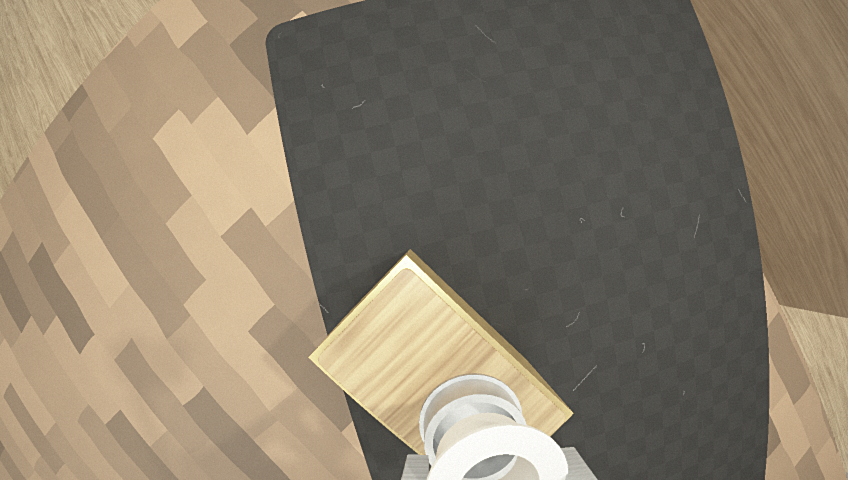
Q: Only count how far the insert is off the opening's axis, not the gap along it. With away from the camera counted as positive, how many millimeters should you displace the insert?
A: 9.7 mm
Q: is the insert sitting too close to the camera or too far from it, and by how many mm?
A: too close to the camera, 9.7 mm
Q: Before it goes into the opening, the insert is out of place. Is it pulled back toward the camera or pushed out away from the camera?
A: Pulled back
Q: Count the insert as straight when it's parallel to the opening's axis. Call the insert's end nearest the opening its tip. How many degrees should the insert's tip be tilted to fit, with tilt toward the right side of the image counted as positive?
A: 3.9°
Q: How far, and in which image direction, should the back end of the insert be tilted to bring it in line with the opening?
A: 3.9° to the left
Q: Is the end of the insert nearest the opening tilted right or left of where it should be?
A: left
